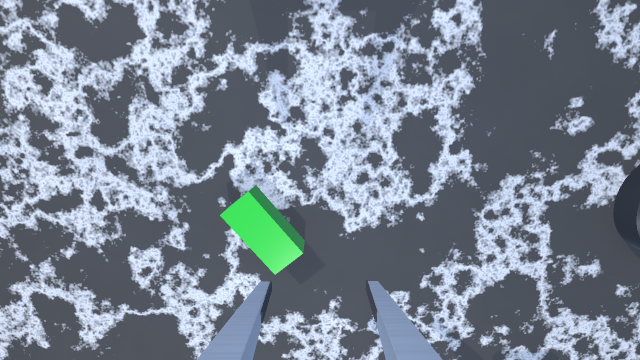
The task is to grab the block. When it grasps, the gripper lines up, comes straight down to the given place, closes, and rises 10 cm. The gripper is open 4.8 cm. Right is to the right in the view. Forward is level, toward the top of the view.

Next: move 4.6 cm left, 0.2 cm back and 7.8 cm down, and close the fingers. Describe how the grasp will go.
It's held firmly, and lifts cleanly.
